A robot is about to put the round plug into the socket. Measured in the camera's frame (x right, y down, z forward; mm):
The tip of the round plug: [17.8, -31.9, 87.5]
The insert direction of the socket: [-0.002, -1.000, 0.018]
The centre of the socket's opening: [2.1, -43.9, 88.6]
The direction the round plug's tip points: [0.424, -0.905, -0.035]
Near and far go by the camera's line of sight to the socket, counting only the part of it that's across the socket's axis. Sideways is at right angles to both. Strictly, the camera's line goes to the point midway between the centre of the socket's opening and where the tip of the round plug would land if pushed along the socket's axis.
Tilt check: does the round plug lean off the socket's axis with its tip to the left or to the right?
Right
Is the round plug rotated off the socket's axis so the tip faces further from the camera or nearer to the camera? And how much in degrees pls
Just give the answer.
0°
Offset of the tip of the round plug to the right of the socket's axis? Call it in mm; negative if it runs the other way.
+15.6
